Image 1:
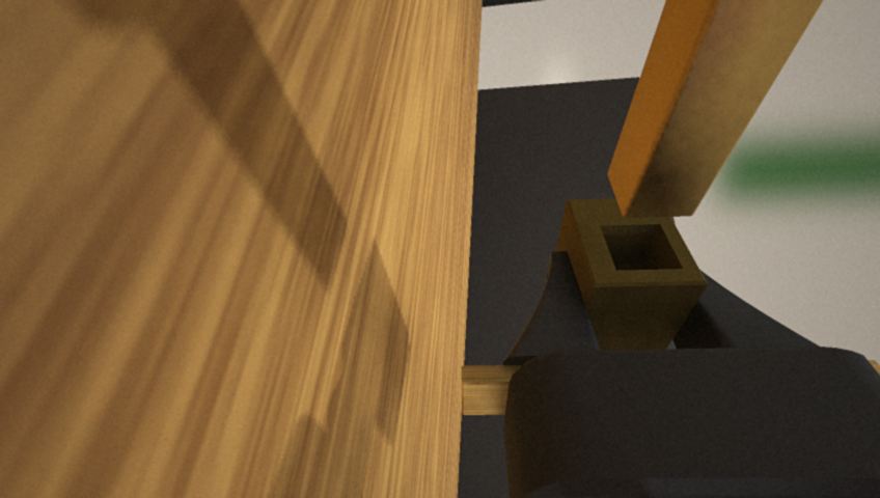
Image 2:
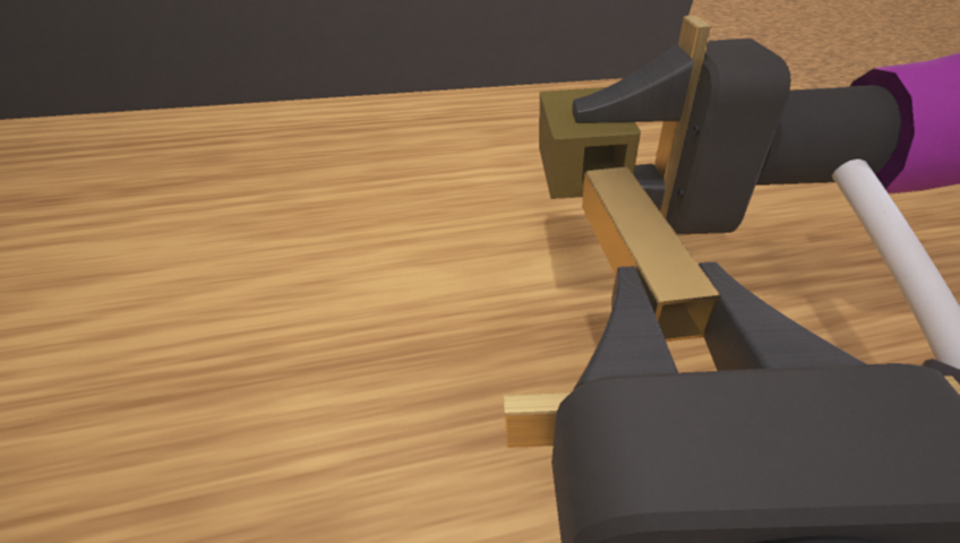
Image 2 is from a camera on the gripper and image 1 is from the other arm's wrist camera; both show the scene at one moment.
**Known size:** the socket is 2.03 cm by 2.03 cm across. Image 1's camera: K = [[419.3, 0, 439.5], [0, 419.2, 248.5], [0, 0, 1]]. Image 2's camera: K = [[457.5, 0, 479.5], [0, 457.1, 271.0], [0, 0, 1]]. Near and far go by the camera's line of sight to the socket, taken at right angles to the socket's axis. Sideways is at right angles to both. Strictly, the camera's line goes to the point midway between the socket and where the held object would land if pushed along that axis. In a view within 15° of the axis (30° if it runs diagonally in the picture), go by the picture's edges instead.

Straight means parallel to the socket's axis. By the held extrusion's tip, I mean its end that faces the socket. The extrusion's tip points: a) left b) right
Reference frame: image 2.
a

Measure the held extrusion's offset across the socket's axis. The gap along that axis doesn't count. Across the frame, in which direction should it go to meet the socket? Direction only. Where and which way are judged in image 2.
right

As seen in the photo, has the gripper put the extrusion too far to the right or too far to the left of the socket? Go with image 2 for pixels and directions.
It has put it too far to the left.
